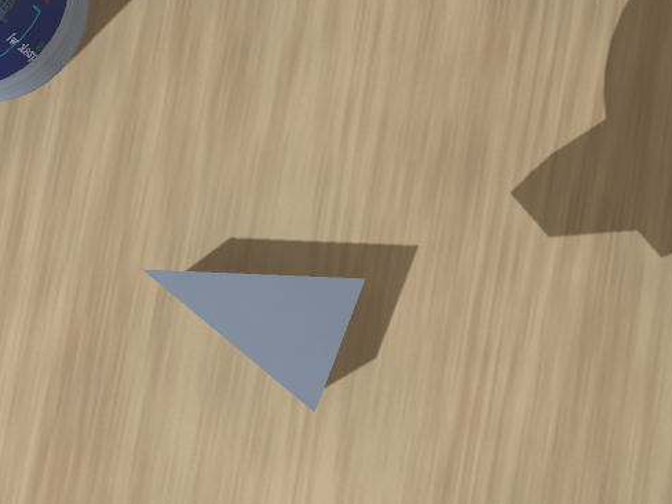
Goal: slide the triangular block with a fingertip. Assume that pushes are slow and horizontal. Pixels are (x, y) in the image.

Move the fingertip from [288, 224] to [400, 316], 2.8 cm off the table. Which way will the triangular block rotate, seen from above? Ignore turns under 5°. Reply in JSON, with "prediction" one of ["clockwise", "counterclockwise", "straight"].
{"prediction": "clockwise"}
